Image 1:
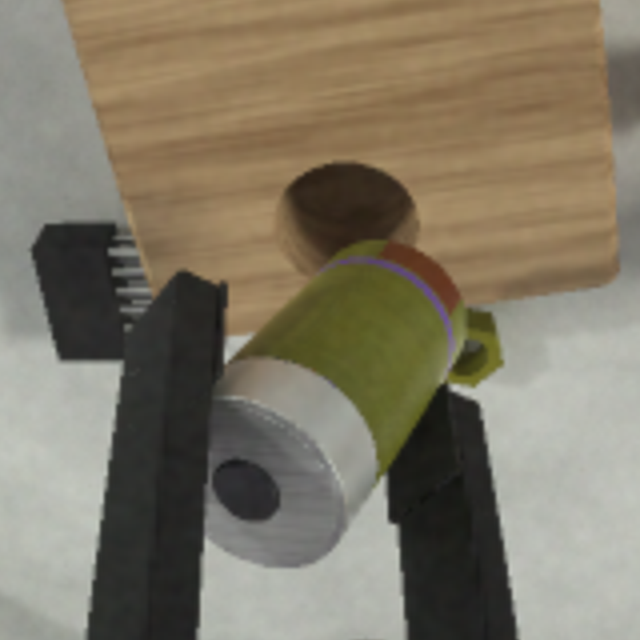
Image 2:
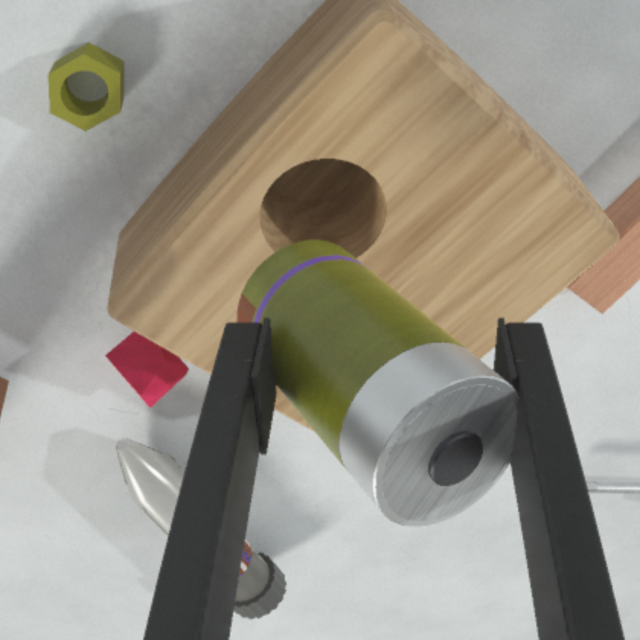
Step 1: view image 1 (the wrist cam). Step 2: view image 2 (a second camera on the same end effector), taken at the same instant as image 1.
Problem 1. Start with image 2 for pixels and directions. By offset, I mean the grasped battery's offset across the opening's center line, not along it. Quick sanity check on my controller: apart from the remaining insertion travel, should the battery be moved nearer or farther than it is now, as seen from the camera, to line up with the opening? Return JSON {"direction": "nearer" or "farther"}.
{"direction": "nearer"}
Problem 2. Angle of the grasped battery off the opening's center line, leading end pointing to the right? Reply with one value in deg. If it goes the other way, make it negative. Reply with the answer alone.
-21
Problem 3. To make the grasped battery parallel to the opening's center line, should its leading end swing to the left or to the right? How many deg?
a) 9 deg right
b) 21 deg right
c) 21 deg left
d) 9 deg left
b
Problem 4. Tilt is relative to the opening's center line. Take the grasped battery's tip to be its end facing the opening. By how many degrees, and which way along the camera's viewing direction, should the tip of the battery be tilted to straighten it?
4° toward the camera
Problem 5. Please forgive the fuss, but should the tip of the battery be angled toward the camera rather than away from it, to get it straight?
Yes
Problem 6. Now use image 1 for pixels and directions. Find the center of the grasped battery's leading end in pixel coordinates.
(390, 313)
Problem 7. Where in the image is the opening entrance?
(346, 227)
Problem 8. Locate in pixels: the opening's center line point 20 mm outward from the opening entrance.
(342, 288)
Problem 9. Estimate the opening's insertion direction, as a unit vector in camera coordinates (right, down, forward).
[0.09, -0.45, 0.89]
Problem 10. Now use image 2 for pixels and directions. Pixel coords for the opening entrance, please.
(323, 215)
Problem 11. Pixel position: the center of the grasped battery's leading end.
(301, 304)
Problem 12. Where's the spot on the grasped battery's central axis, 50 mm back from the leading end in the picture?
(453, 456)
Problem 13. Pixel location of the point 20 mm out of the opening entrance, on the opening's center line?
(335, 269)
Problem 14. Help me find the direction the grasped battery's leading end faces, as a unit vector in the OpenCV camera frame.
[-0.51, -0.50, 0.71]
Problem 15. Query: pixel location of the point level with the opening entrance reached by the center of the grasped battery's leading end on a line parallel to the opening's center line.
(290, 233)
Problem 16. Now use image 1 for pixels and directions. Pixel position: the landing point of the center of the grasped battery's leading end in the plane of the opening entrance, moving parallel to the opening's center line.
(389, 233)
